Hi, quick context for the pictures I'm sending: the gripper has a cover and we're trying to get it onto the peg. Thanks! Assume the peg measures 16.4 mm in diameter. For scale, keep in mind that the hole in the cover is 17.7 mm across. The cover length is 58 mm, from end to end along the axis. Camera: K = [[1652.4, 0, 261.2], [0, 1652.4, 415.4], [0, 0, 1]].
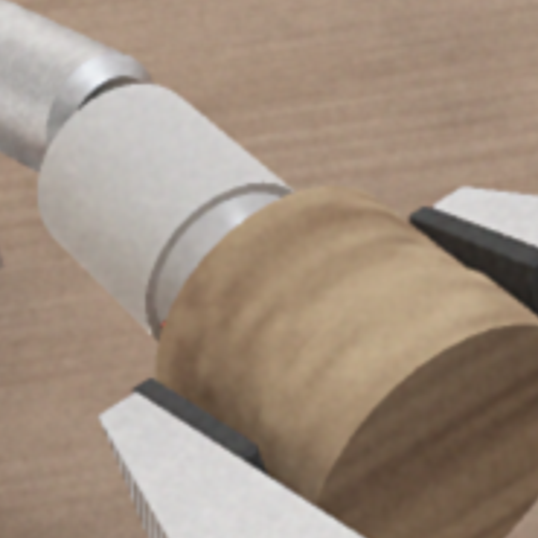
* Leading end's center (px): (119, 169)
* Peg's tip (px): (113, 130)
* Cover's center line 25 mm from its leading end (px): (244, 284)
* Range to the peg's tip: 18.8 cm
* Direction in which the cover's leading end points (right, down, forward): [-0.56, -0.56, 0.61]
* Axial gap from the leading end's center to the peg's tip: 3 mm
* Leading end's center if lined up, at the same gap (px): (130, 138)
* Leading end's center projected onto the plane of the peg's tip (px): (102, 160)
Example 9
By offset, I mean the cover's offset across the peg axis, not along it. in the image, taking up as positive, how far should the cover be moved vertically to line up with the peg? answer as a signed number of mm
+4 mm
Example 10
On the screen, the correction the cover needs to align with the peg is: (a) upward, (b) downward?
(a) upward
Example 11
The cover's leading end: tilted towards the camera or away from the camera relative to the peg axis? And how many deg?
4° away
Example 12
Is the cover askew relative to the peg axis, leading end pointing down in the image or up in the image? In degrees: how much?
10° up
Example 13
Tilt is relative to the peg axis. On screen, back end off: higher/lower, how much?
Lower, 10°
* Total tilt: 11°
